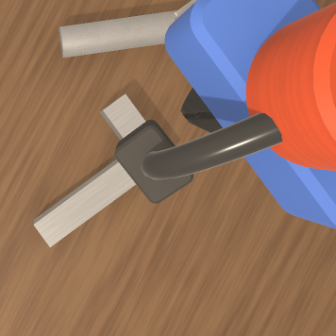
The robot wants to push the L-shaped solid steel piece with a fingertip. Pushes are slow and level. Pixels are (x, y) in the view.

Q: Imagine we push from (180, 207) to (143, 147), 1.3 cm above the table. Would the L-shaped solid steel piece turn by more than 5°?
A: Yes.
